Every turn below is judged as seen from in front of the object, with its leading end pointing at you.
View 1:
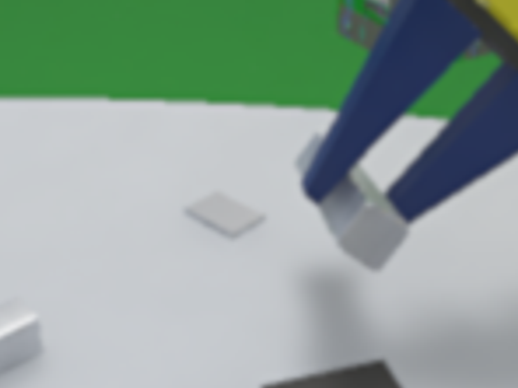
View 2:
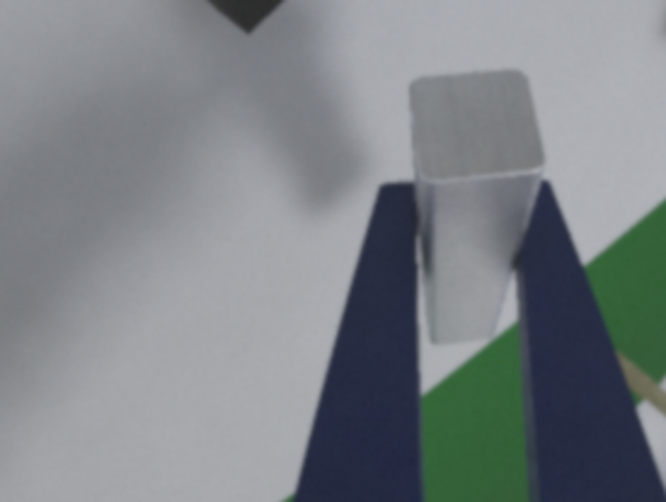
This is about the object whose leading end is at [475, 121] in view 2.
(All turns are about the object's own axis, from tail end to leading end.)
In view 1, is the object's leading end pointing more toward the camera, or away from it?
toward
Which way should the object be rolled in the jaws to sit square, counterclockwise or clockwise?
clockwise
